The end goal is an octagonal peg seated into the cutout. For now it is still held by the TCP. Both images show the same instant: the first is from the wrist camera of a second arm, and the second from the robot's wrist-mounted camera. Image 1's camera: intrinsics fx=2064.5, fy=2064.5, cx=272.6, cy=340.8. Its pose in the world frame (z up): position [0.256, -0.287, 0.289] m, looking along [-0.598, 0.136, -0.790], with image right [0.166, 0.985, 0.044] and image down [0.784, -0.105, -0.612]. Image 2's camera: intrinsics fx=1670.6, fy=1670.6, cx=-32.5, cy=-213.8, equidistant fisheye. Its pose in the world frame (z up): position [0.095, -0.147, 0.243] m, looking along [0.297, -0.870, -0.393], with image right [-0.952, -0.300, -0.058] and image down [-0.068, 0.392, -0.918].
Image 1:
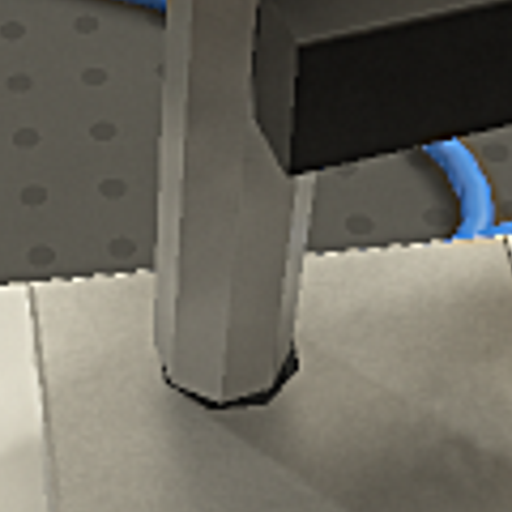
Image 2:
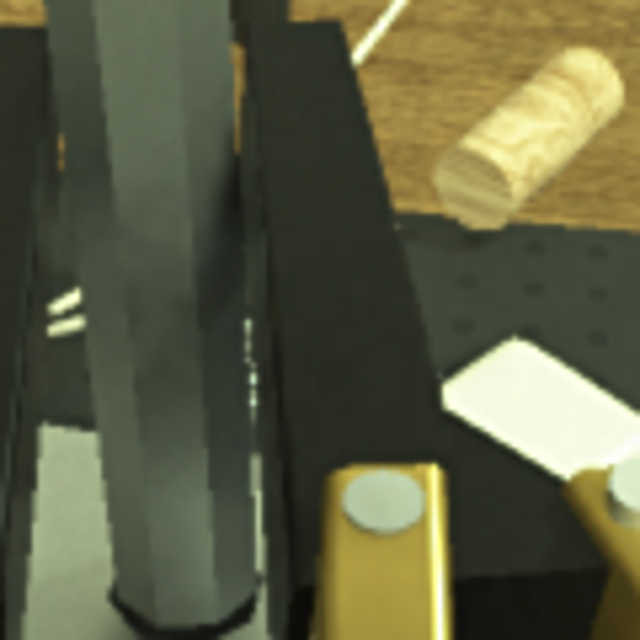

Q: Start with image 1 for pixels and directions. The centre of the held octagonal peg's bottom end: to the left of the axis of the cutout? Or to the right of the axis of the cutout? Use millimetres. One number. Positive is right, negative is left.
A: -1
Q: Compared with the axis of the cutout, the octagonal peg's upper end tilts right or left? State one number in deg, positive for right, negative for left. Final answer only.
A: +2
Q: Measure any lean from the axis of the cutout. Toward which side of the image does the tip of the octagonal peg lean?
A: Left
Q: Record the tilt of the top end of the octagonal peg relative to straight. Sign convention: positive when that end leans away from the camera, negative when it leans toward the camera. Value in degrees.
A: -4°
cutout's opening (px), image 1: (228, 353)
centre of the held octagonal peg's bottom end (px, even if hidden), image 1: (221, 350)
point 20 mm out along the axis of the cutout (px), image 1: (233, 239)
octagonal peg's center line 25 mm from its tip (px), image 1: (233, 217)
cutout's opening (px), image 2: (185, 588)
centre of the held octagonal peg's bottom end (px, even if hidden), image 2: (187, 579)
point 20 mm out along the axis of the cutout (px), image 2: (190, 461)
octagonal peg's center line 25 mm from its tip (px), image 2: (174, 416)
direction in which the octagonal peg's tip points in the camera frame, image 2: [0.13, 0.91, 0.38]
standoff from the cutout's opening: 1 mm
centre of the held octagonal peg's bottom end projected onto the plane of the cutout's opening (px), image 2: (187, 582)
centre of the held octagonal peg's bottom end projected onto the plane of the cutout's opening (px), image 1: (221, 353)
